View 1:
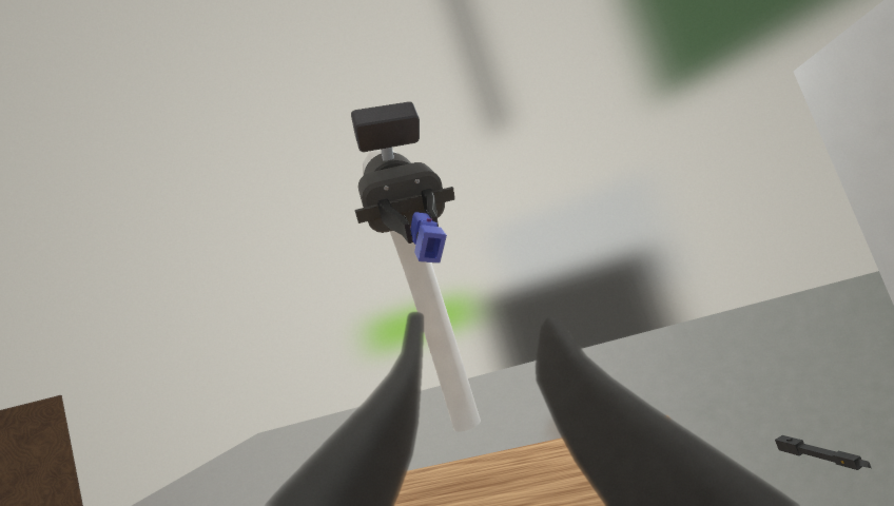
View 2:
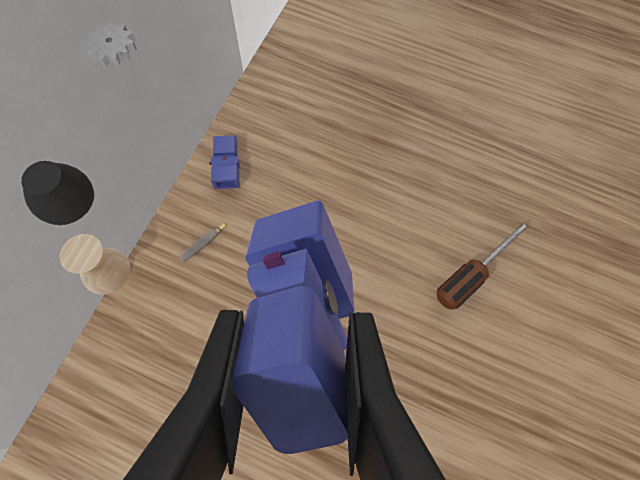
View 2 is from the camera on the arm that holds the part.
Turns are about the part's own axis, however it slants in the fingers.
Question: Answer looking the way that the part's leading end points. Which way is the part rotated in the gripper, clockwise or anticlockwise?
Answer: anticlockwise
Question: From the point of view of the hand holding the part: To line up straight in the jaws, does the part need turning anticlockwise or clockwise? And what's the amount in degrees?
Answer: 22° clockwise
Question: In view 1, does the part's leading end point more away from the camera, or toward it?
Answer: toward
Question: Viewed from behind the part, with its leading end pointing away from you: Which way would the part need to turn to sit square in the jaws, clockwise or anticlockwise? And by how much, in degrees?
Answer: 22° clockwise
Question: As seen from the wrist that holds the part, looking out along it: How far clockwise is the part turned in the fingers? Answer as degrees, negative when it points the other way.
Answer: -22
